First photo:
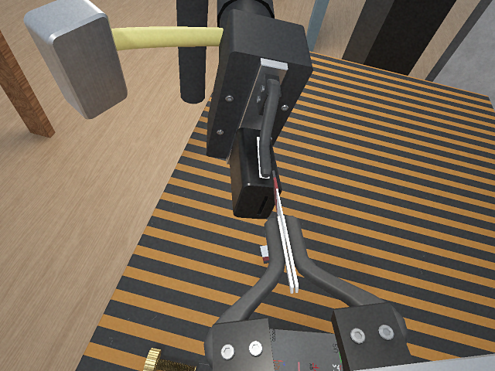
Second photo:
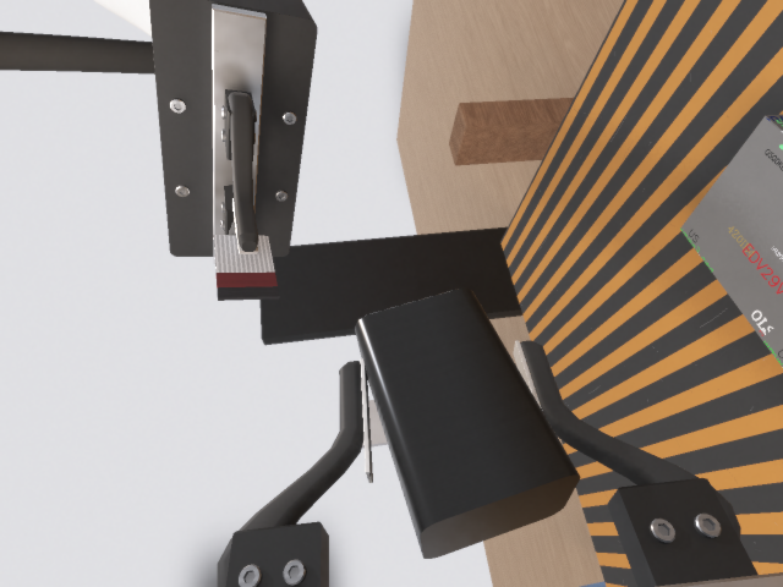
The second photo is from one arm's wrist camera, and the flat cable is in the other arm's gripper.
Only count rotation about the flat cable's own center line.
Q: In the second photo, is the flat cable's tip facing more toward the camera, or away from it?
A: toward
